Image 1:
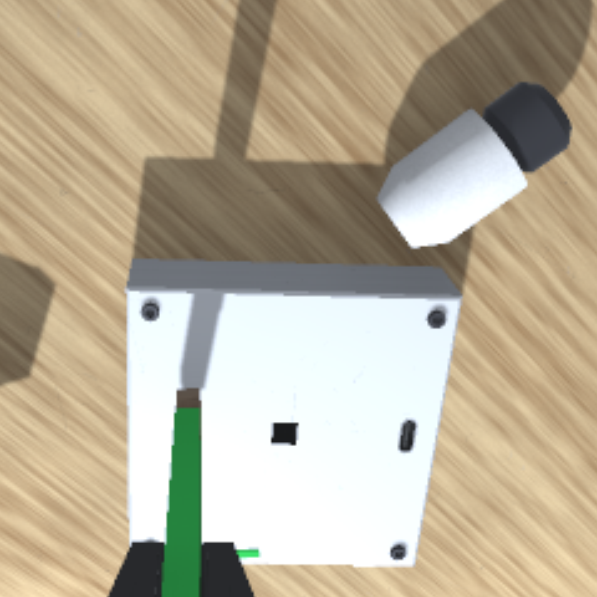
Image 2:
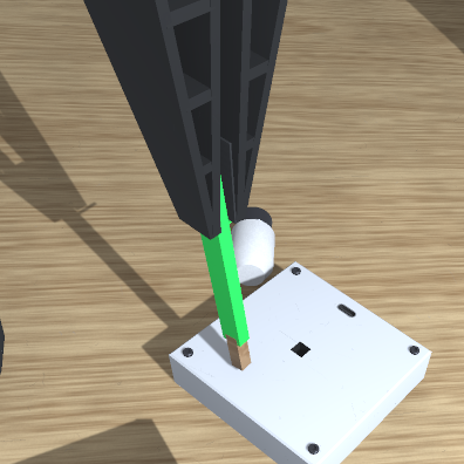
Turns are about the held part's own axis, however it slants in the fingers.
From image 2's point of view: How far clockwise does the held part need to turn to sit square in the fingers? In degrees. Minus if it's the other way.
3.8
